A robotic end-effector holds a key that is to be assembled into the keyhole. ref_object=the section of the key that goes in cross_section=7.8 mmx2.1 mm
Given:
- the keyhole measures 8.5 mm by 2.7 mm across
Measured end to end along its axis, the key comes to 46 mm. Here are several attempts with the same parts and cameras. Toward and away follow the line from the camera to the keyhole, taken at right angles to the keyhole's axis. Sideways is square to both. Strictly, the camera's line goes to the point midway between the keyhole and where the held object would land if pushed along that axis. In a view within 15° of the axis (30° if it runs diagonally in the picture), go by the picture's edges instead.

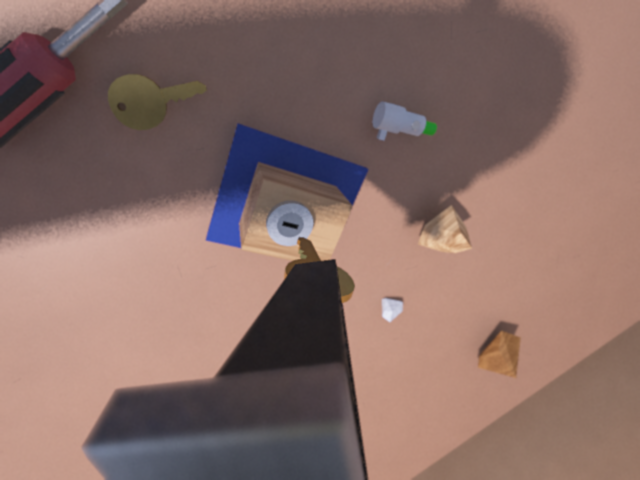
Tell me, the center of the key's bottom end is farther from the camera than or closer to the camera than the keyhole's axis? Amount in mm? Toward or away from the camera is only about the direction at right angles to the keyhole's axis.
3.9 mm closer
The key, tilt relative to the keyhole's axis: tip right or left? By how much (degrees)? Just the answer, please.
1° left
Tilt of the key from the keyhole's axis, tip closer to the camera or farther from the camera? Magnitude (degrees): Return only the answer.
0°
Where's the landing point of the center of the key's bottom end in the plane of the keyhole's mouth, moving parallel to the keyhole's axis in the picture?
(291, 217)
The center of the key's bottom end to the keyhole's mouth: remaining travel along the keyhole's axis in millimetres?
24.3 mm

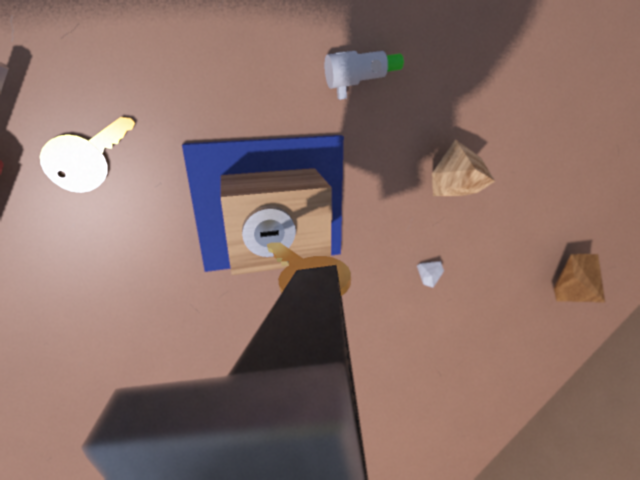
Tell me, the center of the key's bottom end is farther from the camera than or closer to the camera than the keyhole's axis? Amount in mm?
0.9 mm farther
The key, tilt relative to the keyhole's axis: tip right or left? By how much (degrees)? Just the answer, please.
22° left
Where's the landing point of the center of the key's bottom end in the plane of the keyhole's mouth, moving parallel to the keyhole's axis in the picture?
(267, 236)
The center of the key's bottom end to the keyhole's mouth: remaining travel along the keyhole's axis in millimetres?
9.1 mm

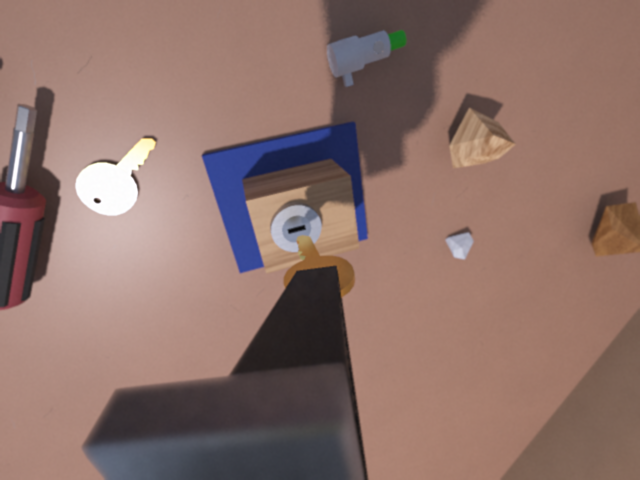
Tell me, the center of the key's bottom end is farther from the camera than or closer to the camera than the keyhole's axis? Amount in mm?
0.0 mm
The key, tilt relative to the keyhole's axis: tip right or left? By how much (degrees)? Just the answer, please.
0°
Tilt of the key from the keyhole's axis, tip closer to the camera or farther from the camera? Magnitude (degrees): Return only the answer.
0°
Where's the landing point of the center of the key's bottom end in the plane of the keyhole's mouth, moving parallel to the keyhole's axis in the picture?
(296, 229)
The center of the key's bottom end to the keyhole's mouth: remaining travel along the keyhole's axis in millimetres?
9.0 mm
